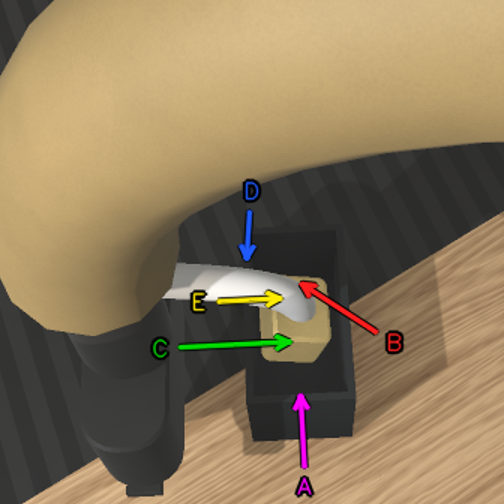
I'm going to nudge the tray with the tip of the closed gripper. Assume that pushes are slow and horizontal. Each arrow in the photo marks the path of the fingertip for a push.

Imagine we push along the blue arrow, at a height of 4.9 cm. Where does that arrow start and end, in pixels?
From (249, 211) to (246, 258)

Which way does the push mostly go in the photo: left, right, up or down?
down

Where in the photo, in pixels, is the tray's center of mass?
(297, 337)

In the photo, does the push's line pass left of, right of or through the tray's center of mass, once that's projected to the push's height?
Left of it

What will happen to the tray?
It slides, and turns counterclockwise by about 10° (seen from above).
